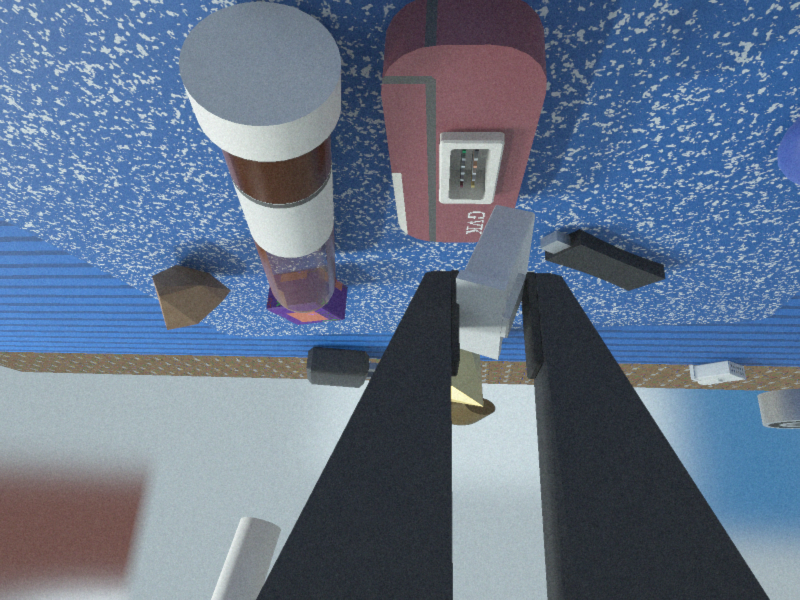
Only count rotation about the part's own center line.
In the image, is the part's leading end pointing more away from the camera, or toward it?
Away
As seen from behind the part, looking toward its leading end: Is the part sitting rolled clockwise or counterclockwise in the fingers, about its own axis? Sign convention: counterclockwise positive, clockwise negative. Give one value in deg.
+3.8
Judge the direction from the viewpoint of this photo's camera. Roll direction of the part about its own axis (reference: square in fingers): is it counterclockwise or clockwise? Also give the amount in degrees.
Counterclockwise, 3.8 degrees
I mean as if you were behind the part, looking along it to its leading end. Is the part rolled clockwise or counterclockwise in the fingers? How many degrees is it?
Counterclockwise, 3.8 degrees
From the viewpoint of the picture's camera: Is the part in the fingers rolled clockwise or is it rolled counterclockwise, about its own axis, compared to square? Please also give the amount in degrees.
Counterclockwise, 3.8 degrees
